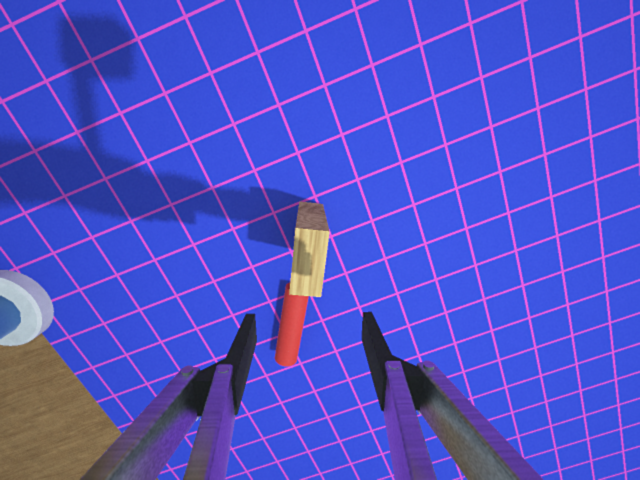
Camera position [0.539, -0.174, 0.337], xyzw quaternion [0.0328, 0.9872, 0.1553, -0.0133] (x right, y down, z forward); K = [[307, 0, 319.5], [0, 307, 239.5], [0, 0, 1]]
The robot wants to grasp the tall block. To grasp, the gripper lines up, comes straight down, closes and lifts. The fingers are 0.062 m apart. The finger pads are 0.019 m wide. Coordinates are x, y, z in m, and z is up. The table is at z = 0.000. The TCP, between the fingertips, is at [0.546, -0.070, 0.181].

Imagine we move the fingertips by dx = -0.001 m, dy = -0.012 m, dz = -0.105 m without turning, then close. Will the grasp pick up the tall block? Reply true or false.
true
